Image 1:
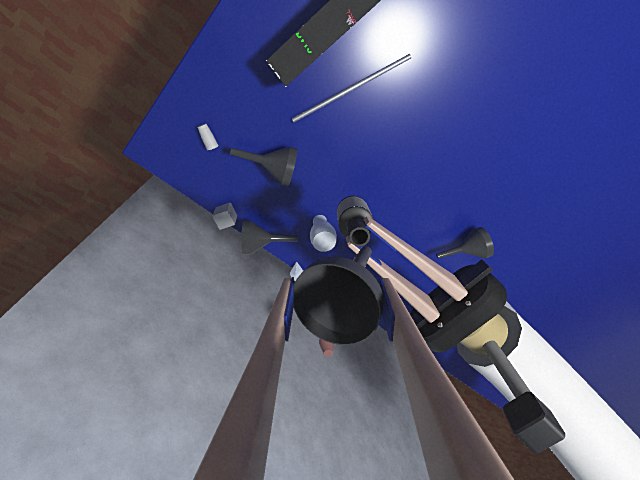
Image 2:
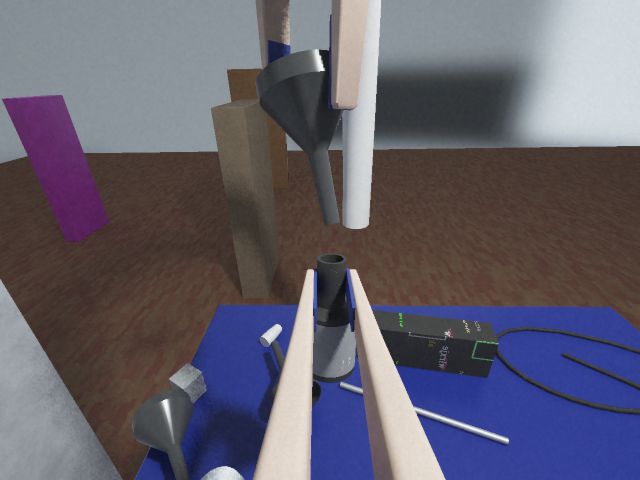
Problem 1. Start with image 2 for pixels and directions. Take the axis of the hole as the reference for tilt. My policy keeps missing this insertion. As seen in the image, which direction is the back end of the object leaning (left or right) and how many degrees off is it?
Left, 13 degrees
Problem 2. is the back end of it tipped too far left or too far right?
left
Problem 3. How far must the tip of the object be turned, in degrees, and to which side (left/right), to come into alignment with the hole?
13 degrees, left
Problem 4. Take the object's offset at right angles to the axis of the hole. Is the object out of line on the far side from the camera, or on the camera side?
On the camera side, 4.1 mm.
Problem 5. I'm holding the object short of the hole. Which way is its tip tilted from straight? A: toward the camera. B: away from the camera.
A
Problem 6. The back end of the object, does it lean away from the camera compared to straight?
Yes
